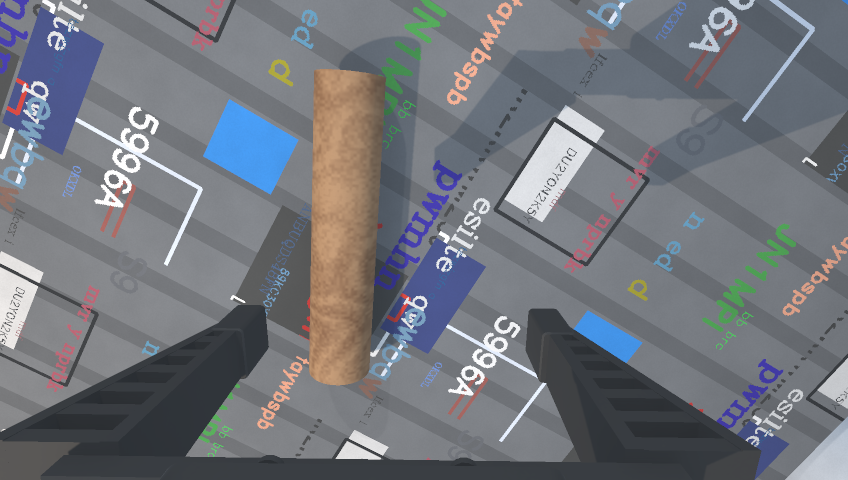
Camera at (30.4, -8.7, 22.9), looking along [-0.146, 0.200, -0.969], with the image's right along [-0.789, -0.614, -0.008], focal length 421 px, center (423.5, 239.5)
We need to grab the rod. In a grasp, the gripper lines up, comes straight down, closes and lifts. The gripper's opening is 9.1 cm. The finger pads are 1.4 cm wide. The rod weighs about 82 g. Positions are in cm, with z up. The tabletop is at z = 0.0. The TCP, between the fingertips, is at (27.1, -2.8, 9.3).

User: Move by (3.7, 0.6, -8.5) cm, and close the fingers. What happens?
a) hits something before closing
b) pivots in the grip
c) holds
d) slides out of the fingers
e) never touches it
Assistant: c
